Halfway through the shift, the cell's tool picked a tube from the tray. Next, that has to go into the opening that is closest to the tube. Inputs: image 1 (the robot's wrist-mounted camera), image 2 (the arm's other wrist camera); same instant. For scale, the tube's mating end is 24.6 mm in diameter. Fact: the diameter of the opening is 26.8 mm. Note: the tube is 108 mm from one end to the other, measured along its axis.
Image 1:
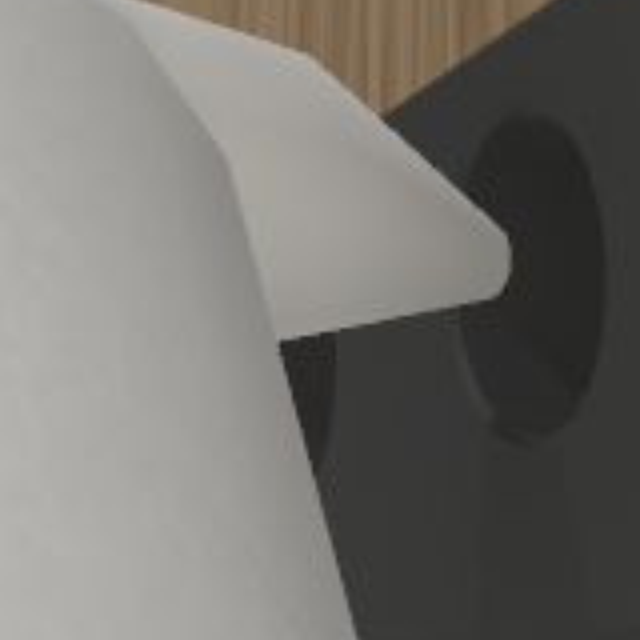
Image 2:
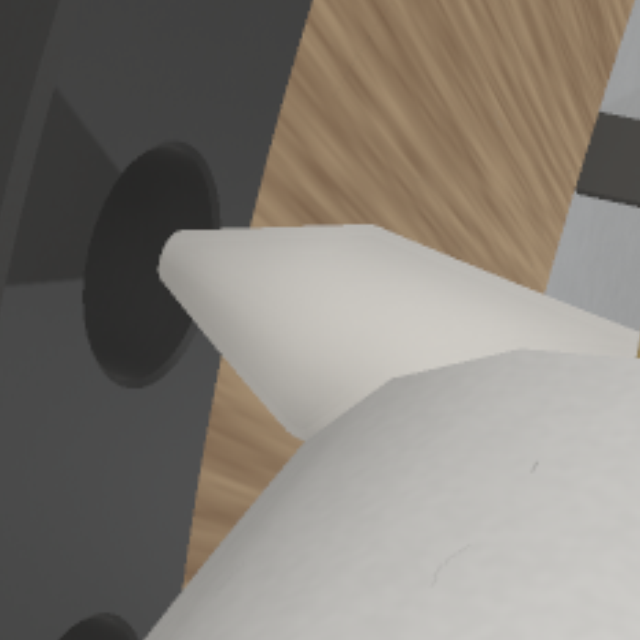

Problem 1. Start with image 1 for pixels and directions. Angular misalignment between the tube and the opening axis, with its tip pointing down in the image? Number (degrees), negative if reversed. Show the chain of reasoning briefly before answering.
Tip at (489, 261)
20 mm back along its center line: (288, 199)
If it were straight, that would be at (273, 225)
The difference has a component of 27.7 px up in the image
At about 12.24 px/mm, that's 27.7 / 12.24 = 2.3 mm
Its rear end leans asin(2.3 / 20) = 7° that way, so its tip points down in the image
So: 7

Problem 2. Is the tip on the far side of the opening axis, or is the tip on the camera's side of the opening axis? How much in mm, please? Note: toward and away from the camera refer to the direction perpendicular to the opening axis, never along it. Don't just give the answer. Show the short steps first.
Image 1: tip at (489, 261), opening at (517, 266)
Image 2: tip at (173, 256), opening at (156, 265)
Let g be the gap along the axis, d the offset away from image 1's camera, and s the offset downward in image 1
s ≈ 0.0 mm
In image 1 it looks 2.3 mm out along the axis: 0.88 g + 0.47 d = 2.3
In image 2 it looks -1.5 mm across the axis (down is positive): -0.97 d - 0.26 s = -1.5
Solving: g = 1.8 mm, d = 1.5 mm
So: 1.5 mm to the far side

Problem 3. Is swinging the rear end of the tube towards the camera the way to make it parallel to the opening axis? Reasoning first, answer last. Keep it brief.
If it were straight, the tube would be seen about 63° from end-on
It's seen about 56° from end-on
Its rear end leans 63 - 56 = 7° towards the camera, so its tip points away from the camera
So: no

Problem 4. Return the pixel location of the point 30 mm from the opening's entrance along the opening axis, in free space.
(189, 211)

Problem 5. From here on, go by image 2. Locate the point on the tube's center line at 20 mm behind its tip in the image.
(319, 323)

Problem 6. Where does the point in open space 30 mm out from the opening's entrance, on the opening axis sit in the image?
(383, 327)

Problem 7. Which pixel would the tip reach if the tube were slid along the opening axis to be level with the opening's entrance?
(161, 252)

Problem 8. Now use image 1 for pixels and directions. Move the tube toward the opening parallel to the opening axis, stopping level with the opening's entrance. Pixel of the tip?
(508, 265)

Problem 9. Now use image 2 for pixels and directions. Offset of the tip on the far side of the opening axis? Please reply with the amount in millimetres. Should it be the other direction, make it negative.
0.4

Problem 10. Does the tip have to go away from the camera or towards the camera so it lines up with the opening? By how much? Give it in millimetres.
0.4 mm towards
